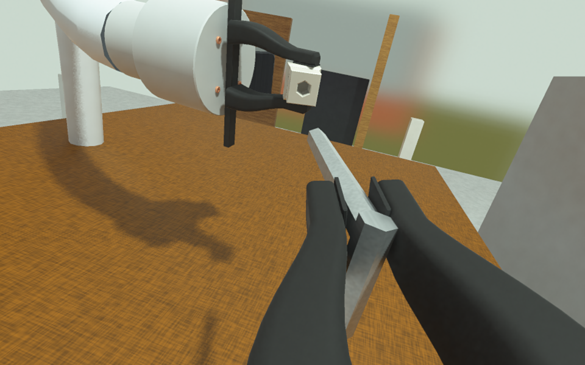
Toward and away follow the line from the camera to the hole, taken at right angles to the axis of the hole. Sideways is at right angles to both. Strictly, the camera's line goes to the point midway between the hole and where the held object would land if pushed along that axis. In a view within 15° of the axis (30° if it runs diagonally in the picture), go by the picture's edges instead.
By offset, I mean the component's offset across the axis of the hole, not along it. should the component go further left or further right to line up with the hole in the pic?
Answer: further right
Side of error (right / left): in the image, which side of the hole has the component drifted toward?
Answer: Left
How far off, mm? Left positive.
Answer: 2.9 mm
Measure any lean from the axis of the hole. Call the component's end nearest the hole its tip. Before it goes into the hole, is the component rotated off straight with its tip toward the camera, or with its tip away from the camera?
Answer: It's rotated with its tip away from the camera.
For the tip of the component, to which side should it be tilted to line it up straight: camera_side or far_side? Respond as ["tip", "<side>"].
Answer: ["tip", "camera_side"]
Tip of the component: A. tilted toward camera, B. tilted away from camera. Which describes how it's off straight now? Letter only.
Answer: B
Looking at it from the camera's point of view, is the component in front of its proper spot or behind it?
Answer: behind
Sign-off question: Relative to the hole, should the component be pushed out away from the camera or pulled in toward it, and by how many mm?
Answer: In toward the camera, 4.7 mm
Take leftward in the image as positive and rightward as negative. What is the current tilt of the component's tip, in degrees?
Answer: 3°
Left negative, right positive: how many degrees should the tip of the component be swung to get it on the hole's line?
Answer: 3°
